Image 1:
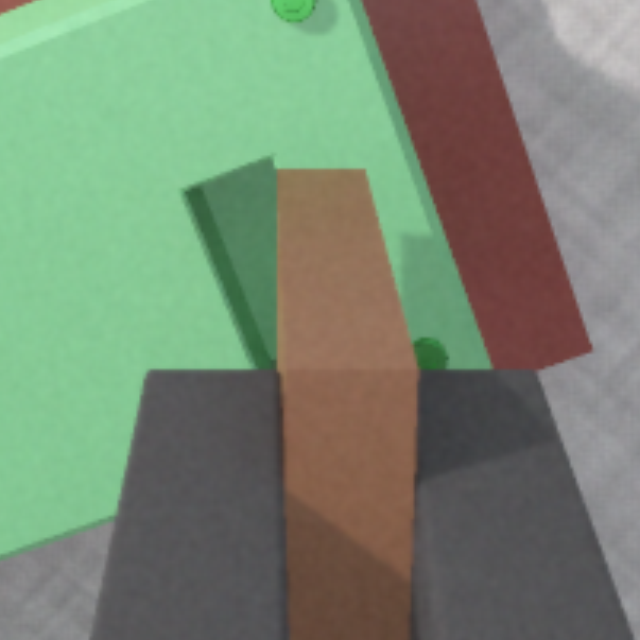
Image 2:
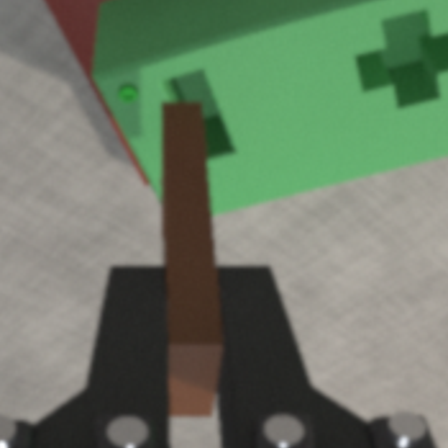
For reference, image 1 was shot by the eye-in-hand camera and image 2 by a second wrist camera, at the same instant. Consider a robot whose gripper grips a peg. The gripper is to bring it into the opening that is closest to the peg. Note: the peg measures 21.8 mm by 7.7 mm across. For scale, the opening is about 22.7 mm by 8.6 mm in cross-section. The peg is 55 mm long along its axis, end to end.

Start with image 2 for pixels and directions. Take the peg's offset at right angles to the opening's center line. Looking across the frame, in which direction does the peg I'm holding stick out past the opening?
To the left.
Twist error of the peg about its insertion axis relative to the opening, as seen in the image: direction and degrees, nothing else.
clockwise 21.0°
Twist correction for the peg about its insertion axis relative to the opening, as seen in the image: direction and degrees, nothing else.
counterclockwise 21.0°
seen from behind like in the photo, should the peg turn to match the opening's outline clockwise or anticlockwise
anticlockwise
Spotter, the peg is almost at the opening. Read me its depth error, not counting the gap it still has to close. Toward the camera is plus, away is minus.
-1.4 mm
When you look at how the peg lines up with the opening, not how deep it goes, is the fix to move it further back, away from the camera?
No
